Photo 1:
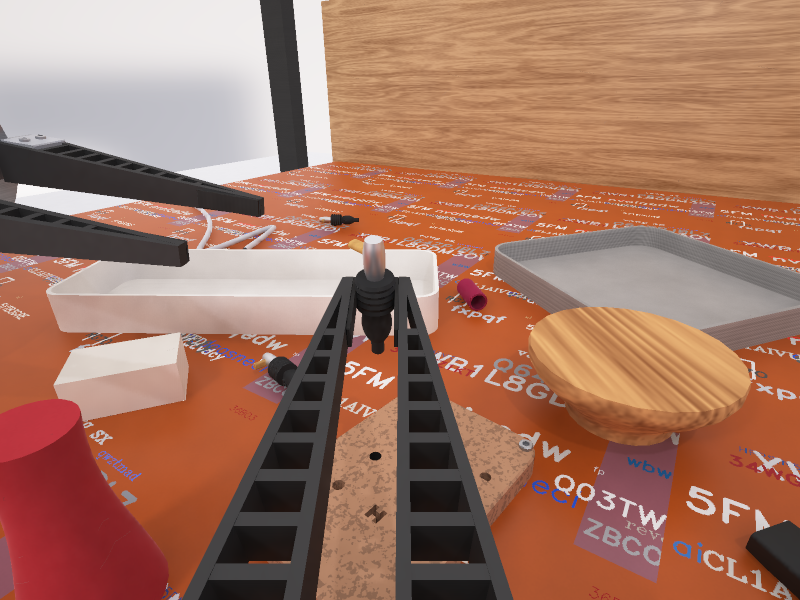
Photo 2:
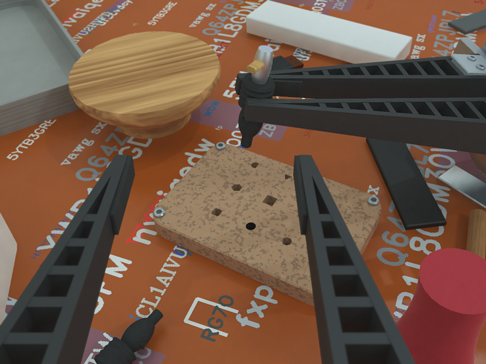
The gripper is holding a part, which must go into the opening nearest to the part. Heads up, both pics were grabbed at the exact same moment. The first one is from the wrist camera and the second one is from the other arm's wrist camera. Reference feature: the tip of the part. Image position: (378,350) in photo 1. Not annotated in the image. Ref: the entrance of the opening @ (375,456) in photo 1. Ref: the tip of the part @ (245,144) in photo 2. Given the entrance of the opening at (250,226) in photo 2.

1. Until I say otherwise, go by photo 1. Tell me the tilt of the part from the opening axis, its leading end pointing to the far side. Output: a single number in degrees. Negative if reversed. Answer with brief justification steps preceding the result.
If it were straight, the part would be seen about 59° from end-on
It's seen about 47° from end-on
Its back end leans 59 - 47 = 12° to the near side, so its leading end points to the far side
Final answer: 12
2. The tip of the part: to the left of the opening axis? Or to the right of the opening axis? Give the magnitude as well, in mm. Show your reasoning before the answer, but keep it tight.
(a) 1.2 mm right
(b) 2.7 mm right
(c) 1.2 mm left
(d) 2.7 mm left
Leading end at (378,350), opening at (375,456)
Gap along the axis ≈ 49.5 mm
Pushed straight in, it lands at (382,456)
Its miss has a component of 6.8 px right
Scale that way ≈ 2.49 px/mm
Offset = 6.8 / 2.49 = 2.7 mm
Final answer: b
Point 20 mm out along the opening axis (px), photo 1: (373,416)
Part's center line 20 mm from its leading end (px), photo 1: (376,305)
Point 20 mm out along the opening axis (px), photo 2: (249,197)
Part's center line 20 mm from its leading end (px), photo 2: (254,105)
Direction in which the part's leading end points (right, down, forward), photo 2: [-0.16, 0.74, 0.65]
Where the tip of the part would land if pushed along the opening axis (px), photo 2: (249,222)
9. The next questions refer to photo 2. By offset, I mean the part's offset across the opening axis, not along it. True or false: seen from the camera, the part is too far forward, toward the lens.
False
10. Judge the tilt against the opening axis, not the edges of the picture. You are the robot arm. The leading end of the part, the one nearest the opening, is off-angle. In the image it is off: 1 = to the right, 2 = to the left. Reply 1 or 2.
2
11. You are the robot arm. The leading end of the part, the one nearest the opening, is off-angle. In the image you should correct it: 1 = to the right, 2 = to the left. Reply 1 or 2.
1
